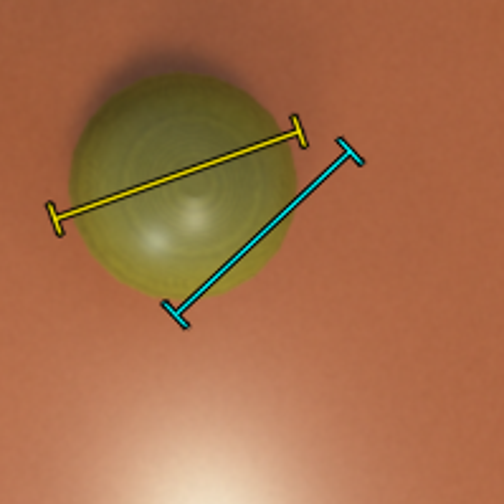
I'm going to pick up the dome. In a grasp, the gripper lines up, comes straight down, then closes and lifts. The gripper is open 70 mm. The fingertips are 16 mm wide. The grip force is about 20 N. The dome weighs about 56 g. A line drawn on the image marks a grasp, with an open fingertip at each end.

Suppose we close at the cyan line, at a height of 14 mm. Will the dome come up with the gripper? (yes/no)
no
